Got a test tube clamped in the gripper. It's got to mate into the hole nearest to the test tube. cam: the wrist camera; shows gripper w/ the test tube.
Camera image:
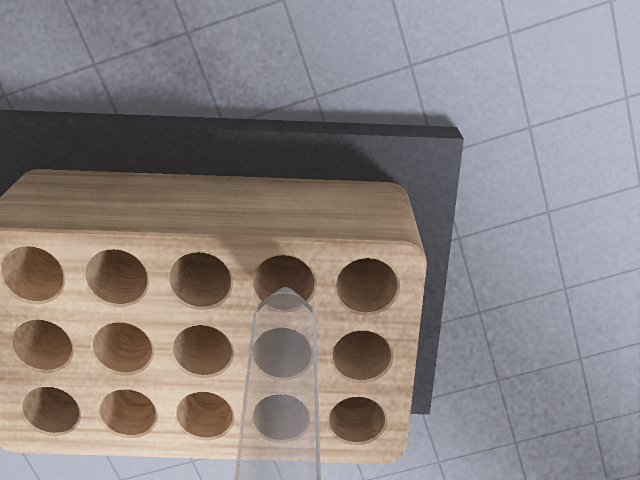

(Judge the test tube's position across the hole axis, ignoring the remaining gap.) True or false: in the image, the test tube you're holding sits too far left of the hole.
False
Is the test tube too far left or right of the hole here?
right
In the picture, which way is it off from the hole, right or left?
right
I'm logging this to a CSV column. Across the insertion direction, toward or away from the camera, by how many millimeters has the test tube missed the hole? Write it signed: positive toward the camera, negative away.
1
